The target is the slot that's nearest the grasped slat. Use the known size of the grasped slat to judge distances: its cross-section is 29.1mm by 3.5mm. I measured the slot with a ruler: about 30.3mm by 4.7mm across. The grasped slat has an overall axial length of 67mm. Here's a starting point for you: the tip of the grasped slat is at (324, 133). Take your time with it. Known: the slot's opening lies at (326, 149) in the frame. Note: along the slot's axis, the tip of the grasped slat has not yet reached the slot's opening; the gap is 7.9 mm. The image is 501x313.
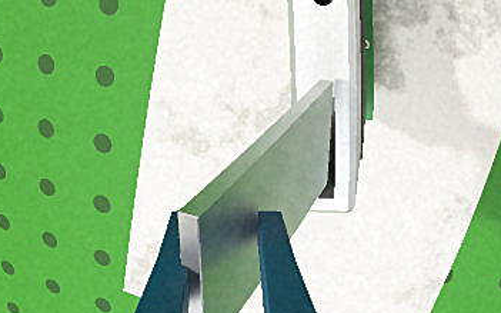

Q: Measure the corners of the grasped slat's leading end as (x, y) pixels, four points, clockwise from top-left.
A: (320, 79), (333, 80), (327, 183), (314, 181)
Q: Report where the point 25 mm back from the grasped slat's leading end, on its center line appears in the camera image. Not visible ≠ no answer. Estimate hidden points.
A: (290, 175)
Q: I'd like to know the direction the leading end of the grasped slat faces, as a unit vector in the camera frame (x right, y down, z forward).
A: [0.44, -0.21, 0.87]
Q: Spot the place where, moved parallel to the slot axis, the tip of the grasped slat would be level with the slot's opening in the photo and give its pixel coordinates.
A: (327, 124)
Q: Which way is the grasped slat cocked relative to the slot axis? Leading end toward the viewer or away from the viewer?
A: toward
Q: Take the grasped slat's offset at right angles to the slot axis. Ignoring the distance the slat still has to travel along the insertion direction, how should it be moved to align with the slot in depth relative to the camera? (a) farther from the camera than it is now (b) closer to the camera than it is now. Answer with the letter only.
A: a
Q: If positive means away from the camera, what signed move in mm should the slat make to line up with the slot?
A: +7.2 mm
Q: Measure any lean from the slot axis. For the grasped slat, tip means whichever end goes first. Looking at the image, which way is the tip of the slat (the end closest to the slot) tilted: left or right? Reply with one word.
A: right
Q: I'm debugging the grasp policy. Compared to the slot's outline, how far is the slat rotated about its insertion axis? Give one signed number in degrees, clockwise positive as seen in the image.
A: 4°
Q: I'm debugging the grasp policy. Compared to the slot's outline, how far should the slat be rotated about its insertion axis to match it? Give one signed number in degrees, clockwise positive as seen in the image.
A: -4°
